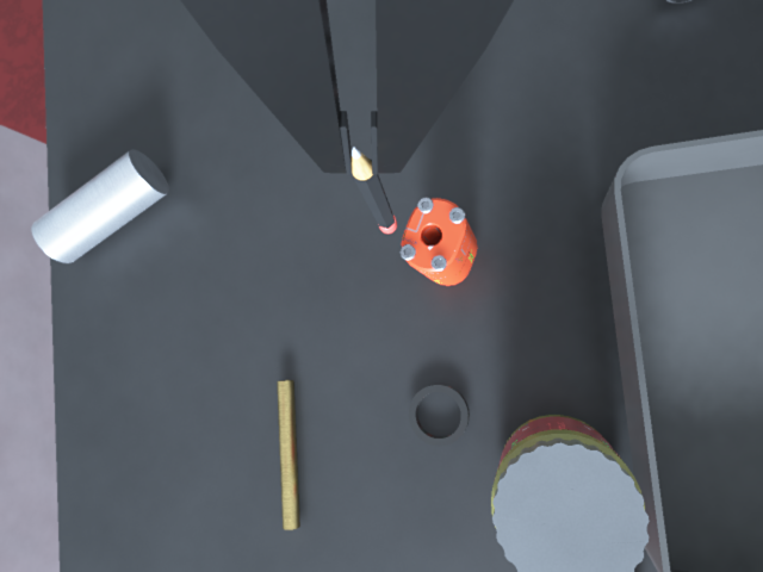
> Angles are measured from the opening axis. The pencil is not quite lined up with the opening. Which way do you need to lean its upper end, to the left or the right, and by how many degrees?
To the left, 8.9°
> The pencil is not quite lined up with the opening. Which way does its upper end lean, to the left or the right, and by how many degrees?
To the right, 8.9°
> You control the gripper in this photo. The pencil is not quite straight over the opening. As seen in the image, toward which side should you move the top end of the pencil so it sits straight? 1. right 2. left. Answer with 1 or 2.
2
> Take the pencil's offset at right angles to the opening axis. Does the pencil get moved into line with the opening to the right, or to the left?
right
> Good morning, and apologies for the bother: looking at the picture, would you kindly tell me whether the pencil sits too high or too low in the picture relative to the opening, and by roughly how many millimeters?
Too high, by 5 mm
